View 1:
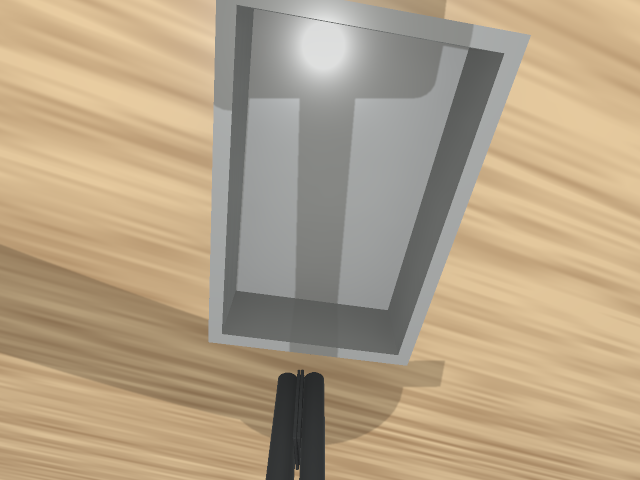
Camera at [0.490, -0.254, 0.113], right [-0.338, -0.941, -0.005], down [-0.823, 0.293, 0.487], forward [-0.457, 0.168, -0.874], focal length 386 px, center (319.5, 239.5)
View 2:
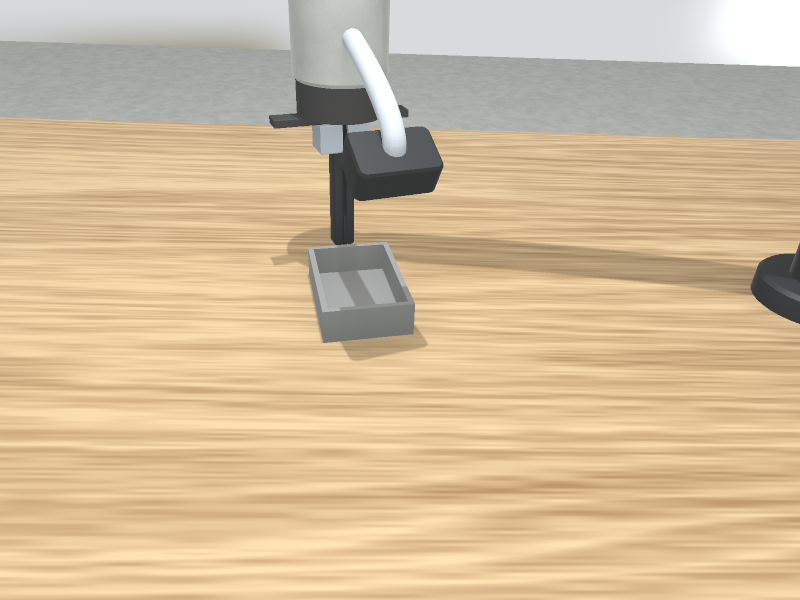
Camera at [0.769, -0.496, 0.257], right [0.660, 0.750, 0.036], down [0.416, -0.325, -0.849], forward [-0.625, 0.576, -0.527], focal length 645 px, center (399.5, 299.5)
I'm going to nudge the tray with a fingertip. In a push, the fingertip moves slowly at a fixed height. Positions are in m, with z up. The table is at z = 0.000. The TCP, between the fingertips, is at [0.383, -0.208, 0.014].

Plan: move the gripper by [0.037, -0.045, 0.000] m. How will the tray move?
It slides, and turns counterclockwise by about 20° (seen from above).

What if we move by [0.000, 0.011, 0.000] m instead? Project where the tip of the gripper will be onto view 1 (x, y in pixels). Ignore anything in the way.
[275, 391]

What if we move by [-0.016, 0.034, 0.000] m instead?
[237, 429]

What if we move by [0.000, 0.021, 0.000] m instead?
[250, 397]
